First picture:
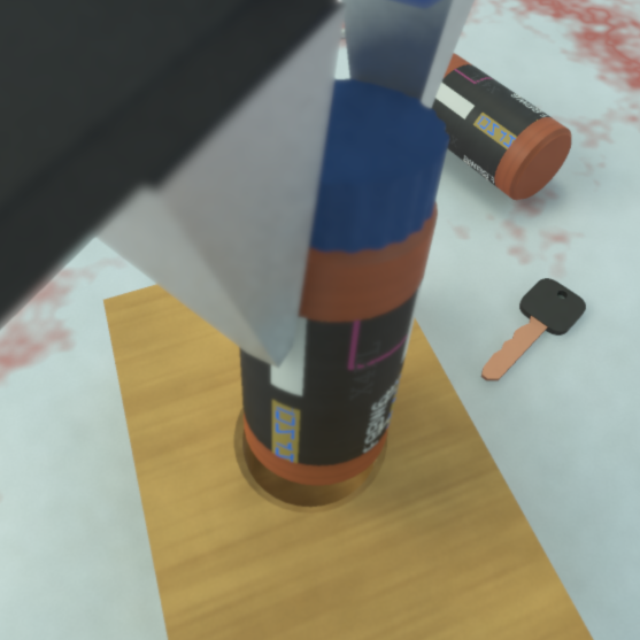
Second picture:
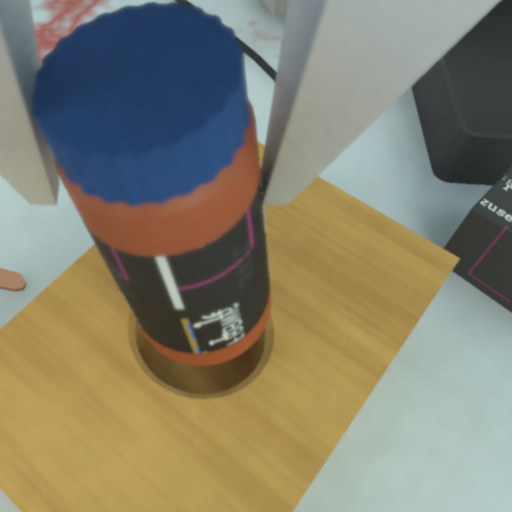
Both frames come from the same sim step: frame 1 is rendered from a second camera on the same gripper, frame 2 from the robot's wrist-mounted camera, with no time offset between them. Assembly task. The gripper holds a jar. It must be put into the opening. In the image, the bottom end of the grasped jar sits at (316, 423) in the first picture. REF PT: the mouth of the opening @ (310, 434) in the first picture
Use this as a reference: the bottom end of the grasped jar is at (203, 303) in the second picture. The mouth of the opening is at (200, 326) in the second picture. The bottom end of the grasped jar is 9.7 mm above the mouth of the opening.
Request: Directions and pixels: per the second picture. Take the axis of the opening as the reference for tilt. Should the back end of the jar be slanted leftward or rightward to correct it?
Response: It should be slanted rightward.
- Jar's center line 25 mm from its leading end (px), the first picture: (321, 358)
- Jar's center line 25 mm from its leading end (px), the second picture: (189, 256)
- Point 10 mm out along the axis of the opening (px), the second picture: (202, 310)
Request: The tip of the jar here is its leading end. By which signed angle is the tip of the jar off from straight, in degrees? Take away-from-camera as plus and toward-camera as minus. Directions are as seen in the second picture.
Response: +3.5°
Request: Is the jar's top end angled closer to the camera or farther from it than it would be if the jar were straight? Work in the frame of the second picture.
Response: It's angled closer to the camera.
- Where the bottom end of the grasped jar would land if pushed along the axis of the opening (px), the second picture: (201, 320)
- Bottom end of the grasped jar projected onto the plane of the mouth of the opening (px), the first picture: (316, 438)
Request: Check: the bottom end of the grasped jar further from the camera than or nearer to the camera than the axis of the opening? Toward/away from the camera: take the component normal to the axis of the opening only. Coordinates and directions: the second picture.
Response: Further
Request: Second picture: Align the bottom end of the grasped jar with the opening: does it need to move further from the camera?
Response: No
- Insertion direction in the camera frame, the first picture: [0.00, 0.59, 0.81]
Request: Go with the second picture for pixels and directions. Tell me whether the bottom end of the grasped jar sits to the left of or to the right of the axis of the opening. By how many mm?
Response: 0 mm
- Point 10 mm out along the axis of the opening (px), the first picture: (309, 418)
